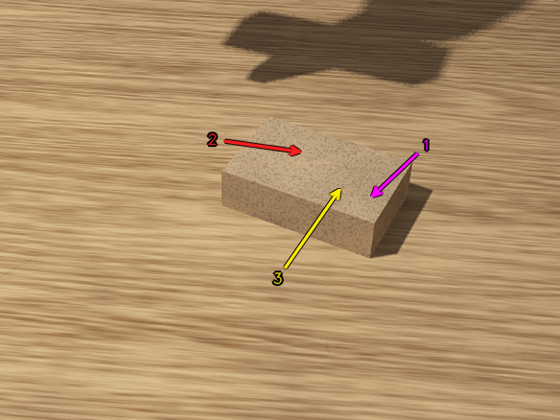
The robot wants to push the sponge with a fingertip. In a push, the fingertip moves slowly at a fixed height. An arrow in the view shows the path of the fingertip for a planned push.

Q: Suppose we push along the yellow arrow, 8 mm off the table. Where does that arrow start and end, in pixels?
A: From (285, 267) to (339, 190)

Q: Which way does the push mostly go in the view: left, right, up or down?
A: up

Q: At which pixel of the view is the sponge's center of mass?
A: (316, 183)

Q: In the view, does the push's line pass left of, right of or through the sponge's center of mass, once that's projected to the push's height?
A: Right of it

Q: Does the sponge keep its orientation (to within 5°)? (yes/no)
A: no
